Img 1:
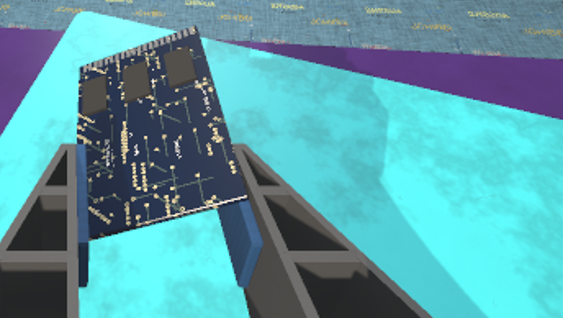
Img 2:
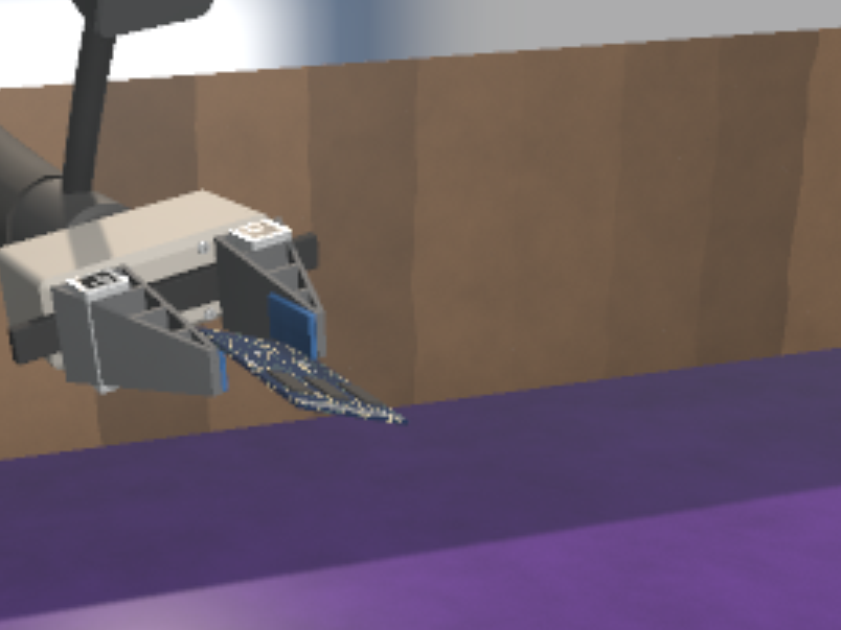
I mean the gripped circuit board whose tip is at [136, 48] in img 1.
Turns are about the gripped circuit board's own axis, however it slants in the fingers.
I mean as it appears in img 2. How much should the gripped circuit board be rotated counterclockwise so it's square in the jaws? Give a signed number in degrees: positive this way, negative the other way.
27
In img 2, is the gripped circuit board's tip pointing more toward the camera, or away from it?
Toward
